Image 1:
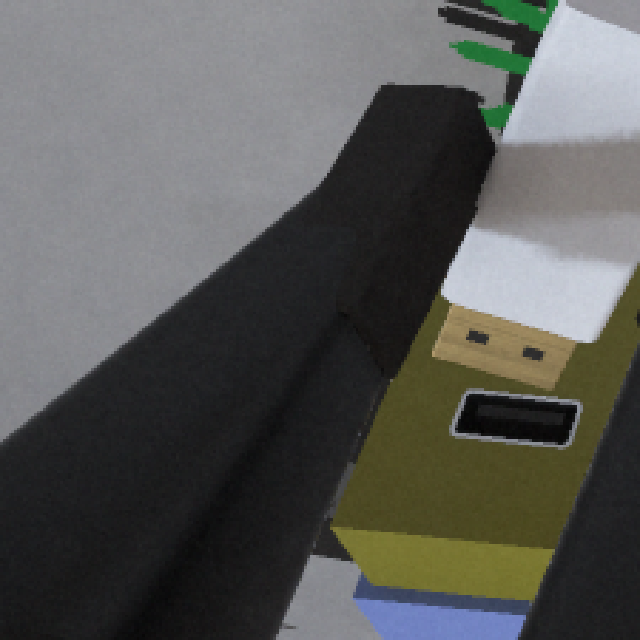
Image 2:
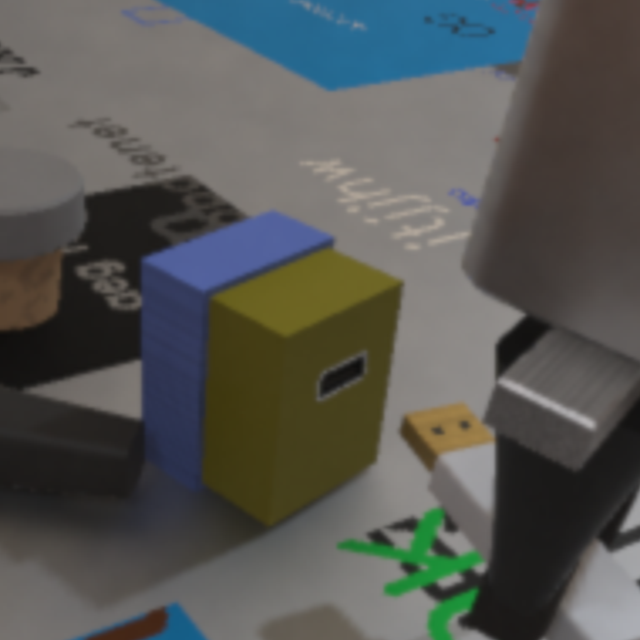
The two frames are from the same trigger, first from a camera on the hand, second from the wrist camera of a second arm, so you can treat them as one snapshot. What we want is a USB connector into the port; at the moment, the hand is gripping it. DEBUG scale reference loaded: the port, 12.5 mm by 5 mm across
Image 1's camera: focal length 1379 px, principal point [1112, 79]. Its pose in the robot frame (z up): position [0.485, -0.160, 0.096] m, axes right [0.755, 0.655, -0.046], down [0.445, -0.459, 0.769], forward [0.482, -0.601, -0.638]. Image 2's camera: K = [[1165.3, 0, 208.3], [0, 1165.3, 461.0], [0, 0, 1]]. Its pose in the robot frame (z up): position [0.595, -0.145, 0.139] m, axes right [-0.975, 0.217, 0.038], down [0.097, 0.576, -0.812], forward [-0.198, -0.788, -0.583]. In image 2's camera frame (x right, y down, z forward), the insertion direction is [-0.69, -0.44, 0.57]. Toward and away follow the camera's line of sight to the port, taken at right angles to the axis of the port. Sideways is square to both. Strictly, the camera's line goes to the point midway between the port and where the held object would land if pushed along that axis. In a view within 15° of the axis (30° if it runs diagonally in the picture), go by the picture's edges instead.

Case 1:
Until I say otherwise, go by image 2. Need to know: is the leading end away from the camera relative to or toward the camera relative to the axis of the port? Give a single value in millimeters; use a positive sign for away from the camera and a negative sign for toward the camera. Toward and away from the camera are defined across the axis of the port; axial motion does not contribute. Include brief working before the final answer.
Image 2: leading end at [430, 417], port at [342, 375]
Image 1: leading end at [499, 356], port at [517, 418]
Let g be the gap along the axis, d the offset away from image 2's camera, and s the offset downward in image 2
s ≈ -0.8 mm
In image 2 it looks 16.5 mm out along the axis: 0.86 g + 0.52 d = 16.5
In image 1 it looks 6.5 mm out along the axis: 0.46 g + 0.84 d + 0.29 s = 6.5
Solving: g = 21.4 mm, d = -3.7 mm
=> -3.7
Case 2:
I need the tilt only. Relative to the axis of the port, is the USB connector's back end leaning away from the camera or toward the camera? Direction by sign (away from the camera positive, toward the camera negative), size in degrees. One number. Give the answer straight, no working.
-12
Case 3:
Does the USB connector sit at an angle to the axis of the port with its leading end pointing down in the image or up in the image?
up
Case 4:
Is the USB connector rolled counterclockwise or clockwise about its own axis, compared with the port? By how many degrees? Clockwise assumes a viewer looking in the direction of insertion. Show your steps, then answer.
Across its leading end, its midline runs from [400, 423] to [460, 411]
Matched to the port, that would run from [400, 423] to [460, 411]
So it's rolled about 0°
=> 0°
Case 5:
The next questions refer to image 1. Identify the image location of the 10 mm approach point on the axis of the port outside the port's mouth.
[502, 378]
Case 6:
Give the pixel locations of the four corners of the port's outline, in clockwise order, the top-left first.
[468, 392], [579, 405], [566, 445], [453, 432]
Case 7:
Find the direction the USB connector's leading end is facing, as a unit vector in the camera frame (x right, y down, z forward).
[-0.50, 0.63, 0.59]
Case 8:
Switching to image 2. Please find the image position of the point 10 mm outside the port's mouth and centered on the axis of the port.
[385, 398]
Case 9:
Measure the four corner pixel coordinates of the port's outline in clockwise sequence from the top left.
[321, 375], [366, 352], [362, 375], [318, 399]
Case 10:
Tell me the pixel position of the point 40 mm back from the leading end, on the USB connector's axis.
[570, 586]
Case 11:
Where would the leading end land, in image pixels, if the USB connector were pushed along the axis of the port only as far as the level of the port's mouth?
[334, 366]
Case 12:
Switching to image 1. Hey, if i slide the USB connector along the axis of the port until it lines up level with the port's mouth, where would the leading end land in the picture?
[532, 445]
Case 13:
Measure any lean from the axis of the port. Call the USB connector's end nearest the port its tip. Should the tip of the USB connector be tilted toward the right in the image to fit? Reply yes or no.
yes
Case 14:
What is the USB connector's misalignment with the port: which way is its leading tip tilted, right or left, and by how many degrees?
Left, 21 degrees
